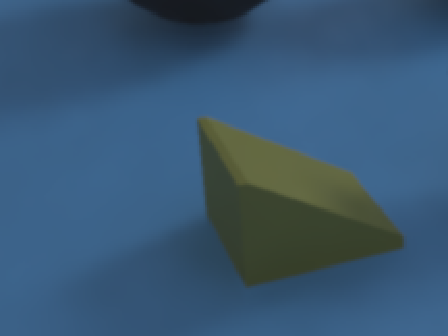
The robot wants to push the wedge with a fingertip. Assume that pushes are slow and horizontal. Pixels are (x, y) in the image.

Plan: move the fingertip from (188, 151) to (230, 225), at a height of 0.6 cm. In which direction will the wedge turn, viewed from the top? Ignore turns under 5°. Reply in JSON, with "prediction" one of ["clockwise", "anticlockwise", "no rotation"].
{"prediction": "anticlockwise"}
